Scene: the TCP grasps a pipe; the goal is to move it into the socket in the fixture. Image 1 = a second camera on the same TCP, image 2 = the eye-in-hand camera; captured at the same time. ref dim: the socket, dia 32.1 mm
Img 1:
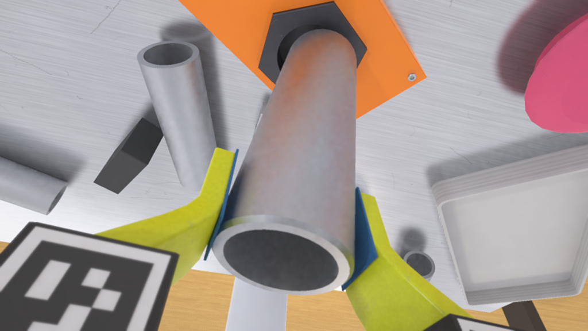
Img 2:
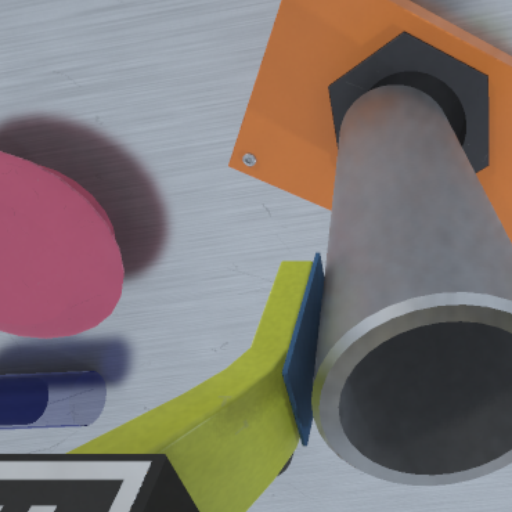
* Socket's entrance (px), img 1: (310, 59)
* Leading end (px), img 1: (321, 65)
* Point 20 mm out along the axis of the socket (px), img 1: (310, 81)
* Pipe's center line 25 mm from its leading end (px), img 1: (315, 92)
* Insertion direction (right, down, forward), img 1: [0.06, -0.72, 0.69]
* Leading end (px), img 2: (395, 141)
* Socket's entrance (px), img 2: (411, 128)
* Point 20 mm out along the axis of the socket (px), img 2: (408, 150)
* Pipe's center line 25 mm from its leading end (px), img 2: (402, 174)
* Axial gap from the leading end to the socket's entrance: 6.0 mm
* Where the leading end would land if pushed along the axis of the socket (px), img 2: (397, 135)
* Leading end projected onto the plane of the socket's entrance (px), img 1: (321, 58)
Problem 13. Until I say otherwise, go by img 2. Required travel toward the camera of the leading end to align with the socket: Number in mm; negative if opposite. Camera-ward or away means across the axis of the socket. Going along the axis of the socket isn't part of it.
2.8
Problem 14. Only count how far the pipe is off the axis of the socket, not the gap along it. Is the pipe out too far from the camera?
Yes
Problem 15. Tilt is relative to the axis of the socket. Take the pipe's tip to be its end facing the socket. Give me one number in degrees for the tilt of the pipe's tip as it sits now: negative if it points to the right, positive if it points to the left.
+7°
